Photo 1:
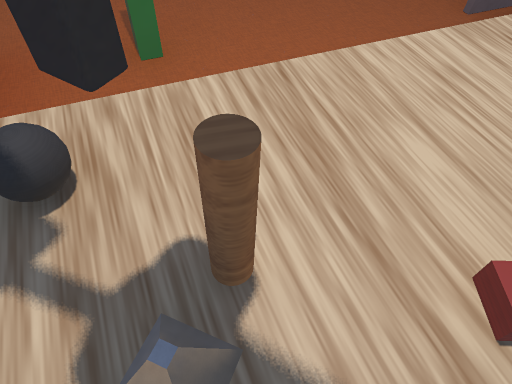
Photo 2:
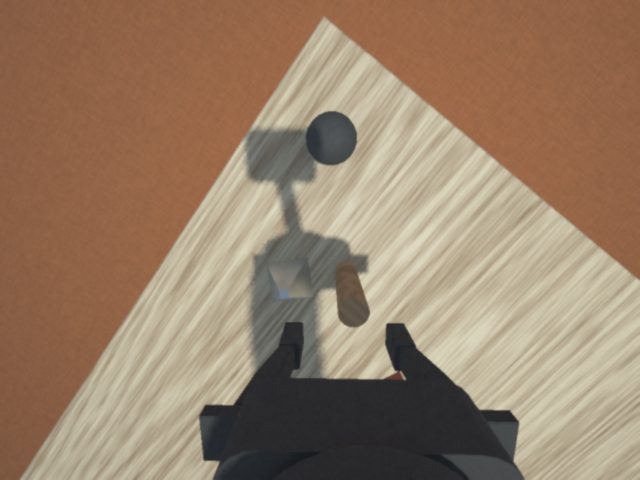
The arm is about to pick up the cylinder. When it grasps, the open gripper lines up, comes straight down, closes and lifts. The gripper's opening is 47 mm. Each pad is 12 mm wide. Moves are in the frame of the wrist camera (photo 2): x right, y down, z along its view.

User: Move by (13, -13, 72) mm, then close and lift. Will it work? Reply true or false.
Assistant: true

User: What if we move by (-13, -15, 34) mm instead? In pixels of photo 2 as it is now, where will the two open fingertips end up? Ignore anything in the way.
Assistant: (288, 296) and (355, 296)

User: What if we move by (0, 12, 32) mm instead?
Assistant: (306, 335) and (374, 335)

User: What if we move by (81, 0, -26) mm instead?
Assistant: (466, 352) and (565, 353)

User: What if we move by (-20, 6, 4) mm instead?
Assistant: (271, 341) and (350, 342)
